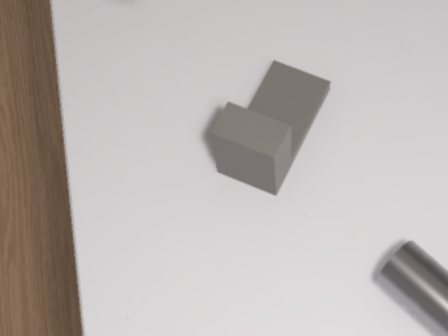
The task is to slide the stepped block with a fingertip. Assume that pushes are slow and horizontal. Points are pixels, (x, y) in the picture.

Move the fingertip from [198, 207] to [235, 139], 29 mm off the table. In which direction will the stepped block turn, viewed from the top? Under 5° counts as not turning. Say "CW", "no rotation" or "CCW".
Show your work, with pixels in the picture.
In the picture, it goes mostly up.
The center of mass is at [262, 136].
The push's line passes left of the center of mass.
Pushing up, left of the center of mass, turns it clockwise.
Answer: CW
